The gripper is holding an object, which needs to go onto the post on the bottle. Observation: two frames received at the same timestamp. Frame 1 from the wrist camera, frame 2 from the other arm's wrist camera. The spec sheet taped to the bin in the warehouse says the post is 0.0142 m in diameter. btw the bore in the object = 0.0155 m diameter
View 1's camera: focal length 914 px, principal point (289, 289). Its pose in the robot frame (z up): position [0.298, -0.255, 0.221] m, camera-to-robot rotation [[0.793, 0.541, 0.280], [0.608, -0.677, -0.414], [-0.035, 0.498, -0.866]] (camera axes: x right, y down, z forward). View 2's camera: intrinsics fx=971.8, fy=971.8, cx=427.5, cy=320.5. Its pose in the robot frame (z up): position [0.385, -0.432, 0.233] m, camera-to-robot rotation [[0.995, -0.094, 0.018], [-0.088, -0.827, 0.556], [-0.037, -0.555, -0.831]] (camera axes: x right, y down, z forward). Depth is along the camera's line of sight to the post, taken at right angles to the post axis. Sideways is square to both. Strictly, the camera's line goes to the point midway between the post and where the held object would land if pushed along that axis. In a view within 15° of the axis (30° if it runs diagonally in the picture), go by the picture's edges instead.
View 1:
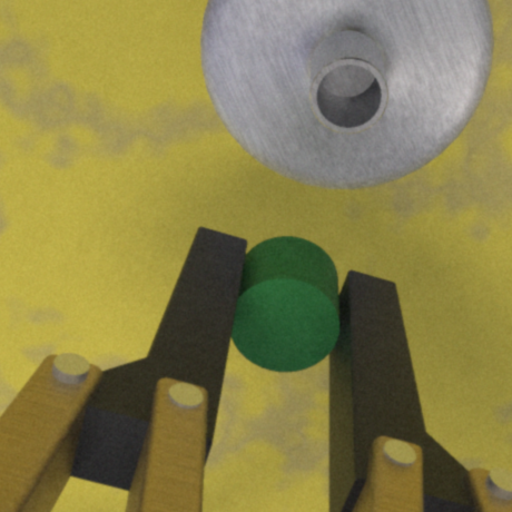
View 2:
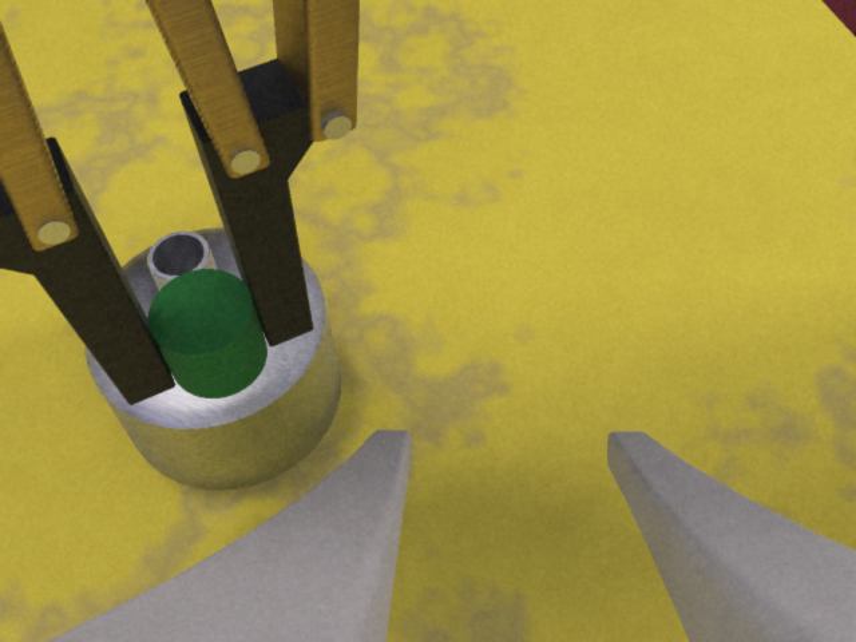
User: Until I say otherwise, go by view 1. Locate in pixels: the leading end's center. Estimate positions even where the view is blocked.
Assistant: (287, 280)
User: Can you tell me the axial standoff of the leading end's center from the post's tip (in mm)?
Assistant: 8 mm
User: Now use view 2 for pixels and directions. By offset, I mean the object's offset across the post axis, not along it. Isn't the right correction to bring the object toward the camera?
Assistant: No
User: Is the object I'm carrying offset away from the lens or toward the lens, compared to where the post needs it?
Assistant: It's offset toward the lens.
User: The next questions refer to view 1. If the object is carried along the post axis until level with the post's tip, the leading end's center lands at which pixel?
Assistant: (289, 261)
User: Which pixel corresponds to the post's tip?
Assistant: (349, 96)
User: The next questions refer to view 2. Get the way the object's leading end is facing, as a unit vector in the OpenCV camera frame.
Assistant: [0.04, 0.55, 0.83]
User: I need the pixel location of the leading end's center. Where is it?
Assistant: (219, 357)
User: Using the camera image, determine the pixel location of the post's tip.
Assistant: (178, 254)
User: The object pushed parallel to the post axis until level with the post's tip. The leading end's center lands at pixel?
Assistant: (227, 376)
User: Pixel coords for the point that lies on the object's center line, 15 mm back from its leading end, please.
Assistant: (202, 315)
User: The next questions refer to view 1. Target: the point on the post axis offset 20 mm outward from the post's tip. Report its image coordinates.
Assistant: (351, 136)
